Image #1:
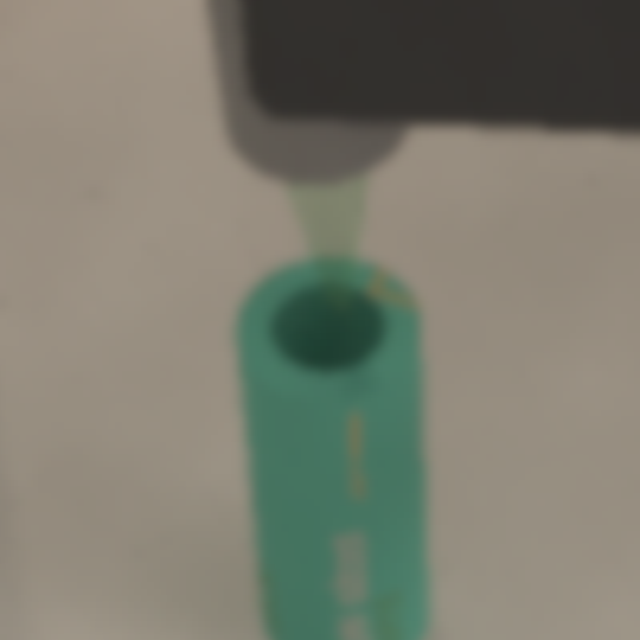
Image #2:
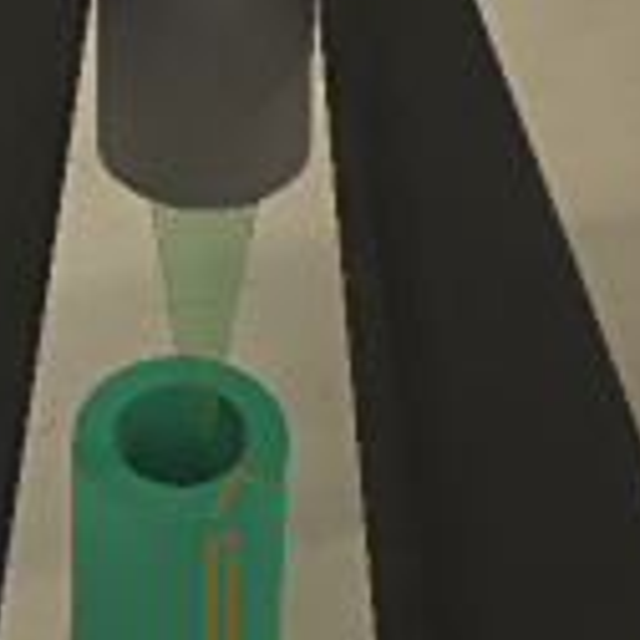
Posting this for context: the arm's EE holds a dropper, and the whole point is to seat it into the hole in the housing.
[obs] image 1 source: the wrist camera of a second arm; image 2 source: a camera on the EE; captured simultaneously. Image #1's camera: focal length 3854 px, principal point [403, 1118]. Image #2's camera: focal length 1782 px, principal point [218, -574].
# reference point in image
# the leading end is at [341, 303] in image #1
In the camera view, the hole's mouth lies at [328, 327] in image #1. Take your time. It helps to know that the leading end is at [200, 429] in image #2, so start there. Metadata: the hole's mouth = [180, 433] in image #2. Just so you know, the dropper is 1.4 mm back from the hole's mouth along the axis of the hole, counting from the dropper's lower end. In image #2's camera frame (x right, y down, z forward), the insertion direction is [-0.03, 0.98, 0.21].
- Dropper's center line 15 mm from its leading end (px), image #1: [327, 187]
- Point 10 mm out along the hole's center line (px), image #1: [323, 249]
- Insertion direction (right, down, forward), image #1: [0.02, 0.49, 0.87]
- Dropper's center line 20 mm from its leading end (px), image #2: [203, 191]
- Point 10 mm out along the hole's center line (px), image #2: [183, 320]
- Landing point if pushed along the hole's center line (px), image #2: [200, 445]
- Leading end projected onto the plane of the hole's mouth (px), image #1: [341, 314]
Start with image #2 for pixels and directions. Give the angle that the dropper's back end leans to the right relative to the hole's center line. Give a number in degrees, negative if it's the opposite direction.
-1
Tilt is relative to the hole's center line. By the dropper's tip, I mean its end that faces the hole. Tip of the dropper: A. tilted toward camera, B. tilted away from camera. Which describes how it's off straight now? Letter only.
A
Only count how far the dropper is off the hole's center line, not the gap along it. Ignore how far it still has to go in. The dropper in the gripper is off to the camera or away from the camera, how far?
To the camera, 1.1 mm.
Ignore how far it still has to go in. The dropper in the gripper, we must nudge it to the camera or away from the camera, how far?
Away from the camera, 1.1 mm.
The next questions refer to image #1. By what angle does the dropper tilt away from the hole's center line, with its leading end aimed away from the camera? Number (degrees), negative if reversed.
1
